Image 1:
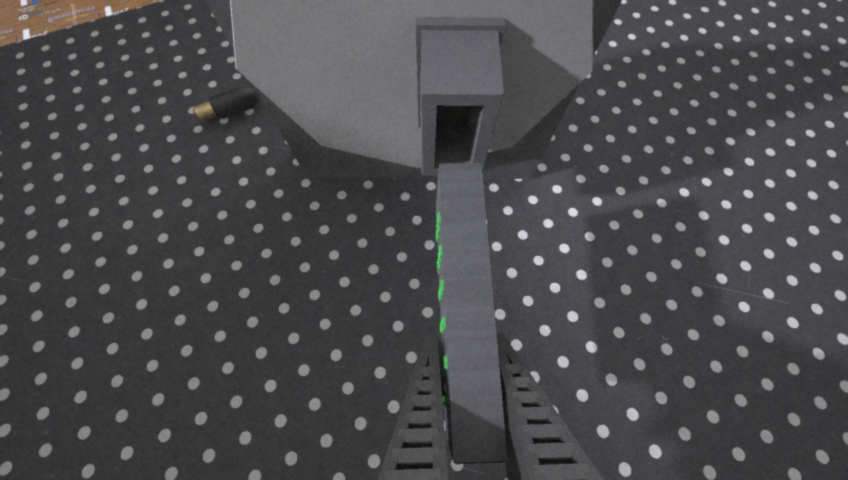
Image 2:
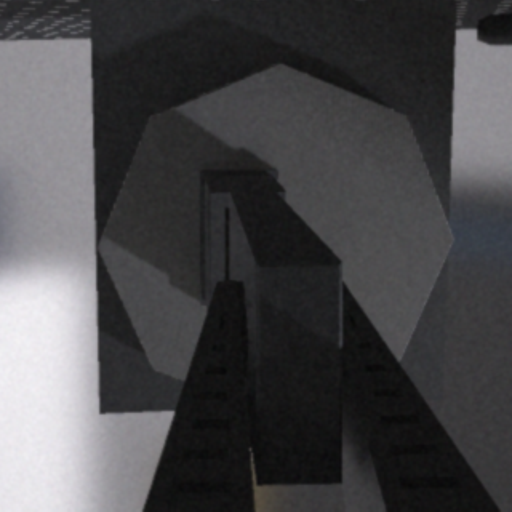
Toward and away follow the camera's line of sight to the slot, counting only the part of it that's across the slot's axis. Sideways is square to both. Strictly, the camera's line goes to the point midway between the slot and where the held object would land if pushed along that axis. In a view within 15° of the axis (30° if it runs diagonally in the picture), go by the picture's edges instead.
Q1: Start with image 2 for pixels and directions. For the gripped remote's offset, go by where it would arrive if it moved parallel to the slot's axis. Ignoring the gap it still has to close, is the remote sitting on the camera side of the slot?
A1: Yes
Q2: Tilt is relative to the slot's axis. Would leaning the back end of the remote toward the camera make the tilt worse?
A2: Yes
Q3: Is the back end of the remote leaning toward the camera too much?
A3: Yes
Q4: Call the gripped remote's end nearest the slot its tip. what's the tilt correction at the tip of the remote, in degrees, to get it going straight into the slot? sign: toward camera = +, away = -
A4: +5°
